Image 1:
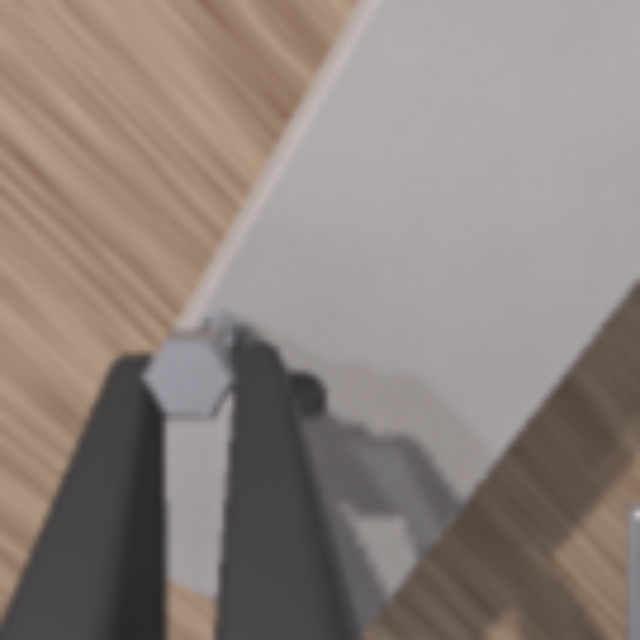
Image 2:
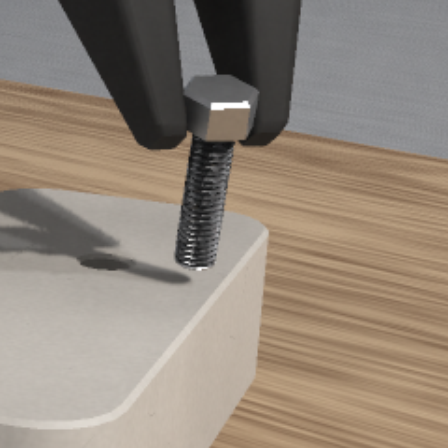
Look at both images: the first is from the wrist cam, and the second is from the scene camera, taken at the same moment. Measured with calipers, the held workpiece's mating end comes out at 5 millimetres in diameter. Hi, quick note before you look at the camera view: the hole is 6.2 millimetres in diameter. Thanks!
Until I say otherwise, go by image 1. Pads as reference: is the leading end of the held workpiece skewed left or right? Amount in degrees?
3° left
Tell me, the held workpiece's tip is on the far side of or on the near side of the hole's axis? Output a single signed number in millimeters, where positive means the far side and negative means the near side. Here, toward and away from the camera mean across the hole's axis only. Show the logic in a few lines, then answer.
Image 1: leading end at (222, 332), hole at (300, 397)
Image 2: leading end at (194, 260), hole at (105, 261)
Let g be the gap along the axis, d the offset away from image 1's camera, and s the offset to the right in image 1
s ≈ -10.4 mm
In image 1 it looks -5.2 mm out along the axis: 0.5 g + 0.86 d + 0.06 s = -5.2
In image 2 it looks 0.9 mm out along the axis: 0.96 g + 0.28 d = 0.9
Solving: g = 3.0 mm, d = -7.1 mm
=> -7.1
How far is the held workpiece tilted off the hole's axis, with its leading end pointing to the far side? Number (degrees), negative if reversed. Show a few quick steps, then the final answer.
Leading end at (222, 332)
20 mm back along its center line: (193, 373)
If it were straight, that would be at (190, 425)
The difference has a component of 46.5 px to the near side
At about 8.88 px/mm, that's 46.5 / 8.88 = 5.2 mm
Its rear end leans asin(5.2 / 20) = 15° that way, so its leading end points to the far side
=> 15
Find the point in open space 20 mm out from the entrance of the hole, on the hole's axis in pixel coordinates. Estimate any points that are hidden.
(280, 494)
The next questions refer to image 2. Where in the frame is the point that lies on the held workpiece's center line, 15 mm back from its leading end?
(211, 149)
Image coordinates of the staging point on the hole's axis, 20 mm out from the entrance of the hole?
(116, 102)
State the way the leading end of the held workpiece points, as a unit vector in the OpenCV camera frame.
[-0.03, 0.85, 0.52]
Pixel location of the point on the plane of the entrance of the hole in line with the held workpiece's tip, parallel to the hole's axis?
(192, 284)
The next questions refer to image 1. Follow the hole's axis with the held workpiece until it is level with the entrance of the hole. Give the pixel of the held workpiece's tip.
(226, 320)
